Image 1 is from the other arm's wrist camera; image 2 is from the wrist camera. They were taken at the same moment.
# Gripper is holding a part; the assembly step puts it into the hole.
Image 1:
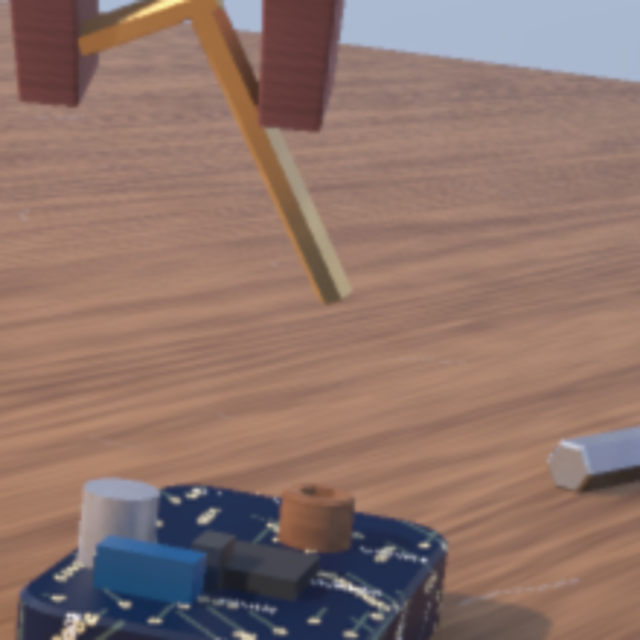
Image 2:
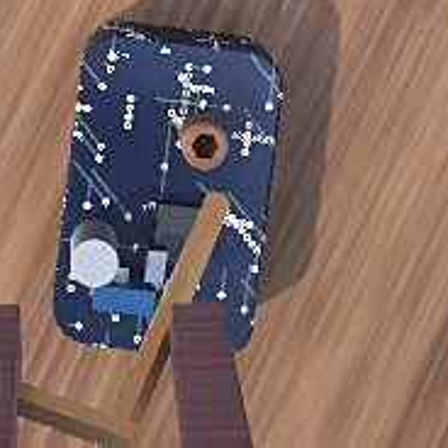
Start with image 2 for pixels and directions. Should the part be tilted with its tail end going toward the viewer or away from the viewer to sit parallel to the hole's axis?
toward

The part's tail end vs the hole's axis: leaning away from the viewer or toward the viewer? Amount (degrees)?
away, 16.3°

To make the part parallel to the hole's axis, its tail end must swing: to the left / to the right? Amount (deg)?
right, 30.5°

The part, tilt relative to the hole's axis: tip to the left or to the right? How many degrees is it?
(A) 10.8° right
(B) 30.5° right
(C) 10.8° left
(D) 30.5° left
B
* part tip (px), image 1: (335, 296)
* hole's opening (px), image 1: (319, 492)
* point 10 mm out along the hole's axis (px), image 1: (329, 402)
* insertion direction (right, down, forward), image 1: [-0.08, 0.97, 0.22]
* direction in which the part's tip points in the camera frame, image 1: [0.43, 0.78, 0.45]
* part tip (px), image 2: (218, 200)
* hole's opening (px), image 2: (205, 146)
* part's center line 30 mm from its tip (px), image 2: (141, 382)
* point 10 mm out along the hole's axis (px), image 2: (212, 169)
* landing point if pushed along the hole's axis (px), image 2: (201, 147)
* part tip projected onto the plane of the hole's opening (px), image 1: (314, 491)

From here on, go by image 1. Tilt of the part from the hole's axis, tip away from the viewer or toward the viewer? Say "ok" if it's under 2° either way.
away

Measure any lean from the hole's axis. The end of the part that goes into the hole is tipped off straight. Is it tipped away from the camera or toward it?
away
